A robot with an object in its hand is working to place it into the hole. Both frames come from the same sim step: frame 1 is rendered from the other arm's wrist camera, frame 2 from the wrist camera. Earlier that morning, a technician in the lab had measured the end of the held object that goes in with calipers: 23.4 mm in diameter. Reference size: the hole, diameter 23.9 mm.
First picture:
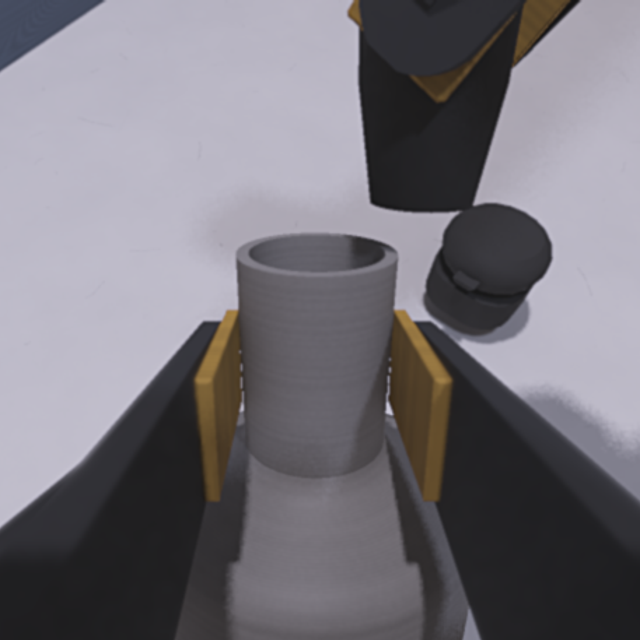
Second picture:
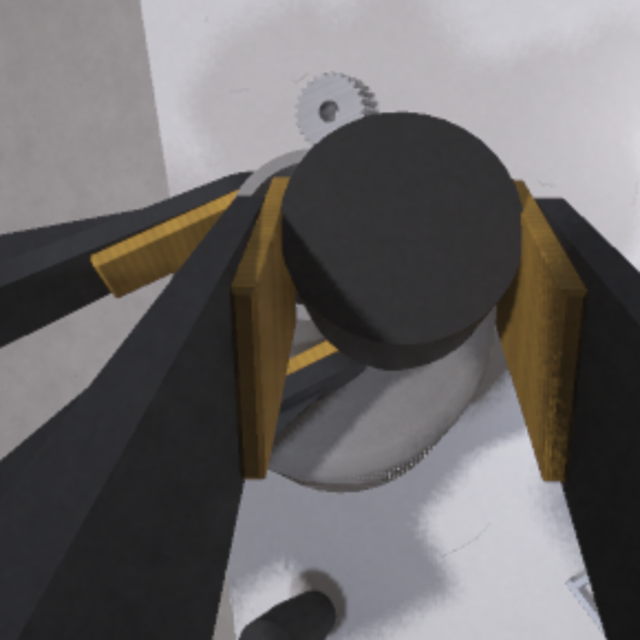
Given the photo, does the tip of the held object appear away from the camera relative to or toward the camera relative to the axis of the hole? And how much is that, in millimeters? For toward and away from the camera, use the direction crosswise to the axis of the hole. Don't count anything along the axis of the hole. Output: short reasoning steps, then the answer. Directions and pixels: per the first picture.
The first picture: tip at x=420, y=203, hole at x=316, y=251
The second picture: tip at x=392, y=309, hole at x=316, y=231
Let g be the gap along the axis, d the offset away from the first picture's camera, and s the offset to the right in the first picture
s ≈ 17.5 mm
In the first picture it looks 8.5 mm out along the axis: 0.96 g + 0.26 d - 0.02 s = 8.5
In the second picture it looks 8.6 mm across the axis (right is positive): 0.98 d + 0.18 s = 8.6
Solving: g = 7.7 mm, d = 5.6 mm
Final answer: 5.6 mm away
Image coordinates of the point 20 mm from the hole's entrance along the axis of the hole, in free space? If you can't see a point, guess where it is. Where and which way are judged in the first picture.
x=318, y=128
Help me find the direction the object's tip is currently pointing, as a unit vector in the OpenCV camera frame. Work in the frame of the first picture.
[0.00, 0.90, 0.43]
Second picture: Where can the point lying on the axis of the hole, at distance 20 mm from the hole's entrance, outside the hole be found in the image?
x=307, y=183
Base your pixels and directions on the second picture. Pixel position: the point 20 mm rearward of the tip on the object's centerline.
x=396, y=270
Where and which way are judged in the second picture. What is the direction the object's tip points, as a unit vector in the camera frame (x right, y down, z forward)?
[0.00, 0.28, 0.96]
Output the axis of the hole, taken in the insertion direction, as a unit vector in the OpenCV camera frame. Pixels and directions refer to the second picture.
[0.00, 0.28, 0.96]
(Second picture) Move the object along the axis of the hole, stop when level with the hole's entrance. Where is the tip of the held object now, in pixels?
x=391, y=321
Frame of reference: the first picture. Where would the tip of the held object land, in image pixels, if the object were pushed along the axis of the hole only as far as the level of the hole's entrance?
x=416, y=246
